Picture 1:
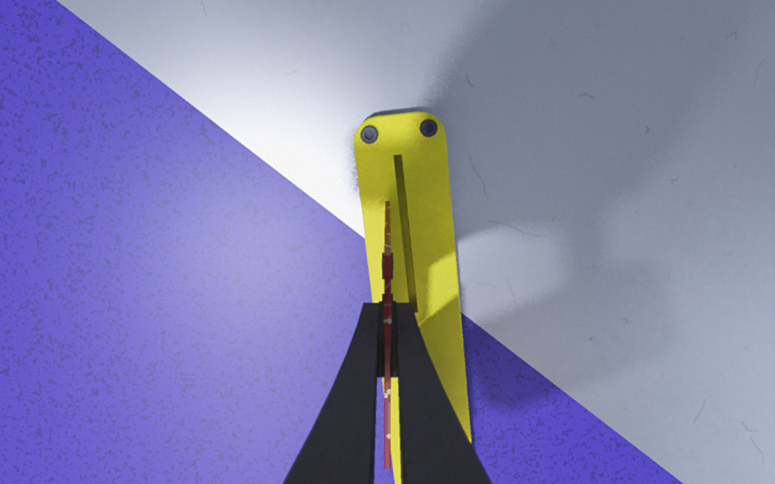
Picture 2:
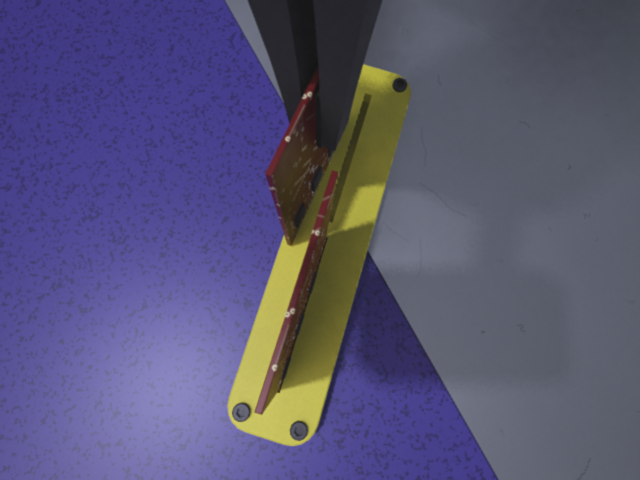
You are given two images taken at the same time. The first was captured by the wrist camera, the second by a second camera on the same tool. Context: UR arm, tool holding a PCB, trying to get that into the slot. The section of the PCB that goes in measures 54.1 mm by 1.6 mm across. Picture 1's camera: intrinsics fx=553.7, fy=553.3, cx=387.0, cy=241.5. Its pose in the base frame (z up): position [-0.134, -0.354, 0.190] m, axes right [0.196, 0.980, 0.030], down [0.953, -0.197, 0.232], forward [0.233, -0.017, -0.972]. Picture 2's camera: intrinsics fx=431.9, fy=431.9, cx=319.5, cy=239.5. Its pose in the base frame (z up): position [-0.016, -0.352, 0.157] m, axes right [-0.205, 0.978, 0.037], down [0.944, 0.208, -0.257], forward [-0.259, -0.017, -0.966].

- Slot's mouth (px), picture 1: (406, 236)
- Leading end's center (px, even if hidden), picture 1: (387, 278)
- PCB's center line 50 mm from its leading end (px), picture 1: (387, 340)
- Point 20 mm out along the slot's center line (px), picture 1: (410, 251)
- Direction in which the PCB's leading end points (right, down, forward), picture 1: [0.00, -0.26, 0.97]
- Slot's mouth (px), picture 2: (349, 155)
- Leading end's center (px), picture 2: (319, 180)
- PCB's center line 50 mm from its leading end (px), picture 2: (318, 107)
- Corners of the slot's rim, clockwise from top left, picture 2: (365, 93), (372, 95), (332, 222), (325, 220)
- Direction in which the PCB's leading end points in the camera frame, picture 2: [0.00, 0.25, 0.97]
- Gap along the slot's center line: 0.8 mm
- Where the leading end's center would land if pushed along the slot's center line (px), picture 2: (319, 181)
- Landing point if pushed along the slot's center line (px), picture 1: (387, 277)
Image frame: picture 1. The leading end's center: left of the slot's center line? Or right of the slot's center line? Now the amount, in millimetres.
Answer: Left, 8.8 mm
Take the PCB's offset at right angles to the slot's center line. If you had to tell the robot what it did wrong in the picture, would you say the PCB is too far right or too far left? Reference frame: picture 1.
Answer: I'd say it's too far left.
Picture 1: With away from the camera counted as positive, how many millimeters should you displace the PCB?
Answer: -13.2 mm
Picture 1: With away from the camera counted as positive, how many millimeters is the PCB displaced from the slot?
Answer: 13.2 mm
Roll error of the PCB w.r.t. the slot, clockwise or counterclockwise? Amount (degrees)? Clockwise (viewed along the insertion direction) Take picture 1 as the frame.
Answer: Clockwise, 6°
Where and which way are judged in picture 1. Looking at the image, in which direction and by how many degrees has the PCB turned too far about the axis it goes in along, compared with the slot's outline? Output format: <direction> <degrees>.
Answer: clockwise 6
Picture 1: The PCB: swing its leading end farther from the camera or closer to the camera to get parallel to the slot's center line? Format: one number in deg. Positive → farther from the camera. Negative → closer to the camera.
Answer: +1
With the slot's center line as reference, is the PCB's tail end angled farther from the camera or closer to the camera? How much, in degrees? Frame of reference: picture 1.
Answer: Farther, 1°
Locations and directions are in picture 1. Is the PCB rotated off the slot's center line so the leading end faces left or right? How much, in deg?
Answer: Right, 2°
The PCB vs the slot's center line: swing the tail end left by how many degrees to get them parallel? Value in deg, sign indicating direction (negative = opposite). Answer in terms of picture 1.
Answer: -2
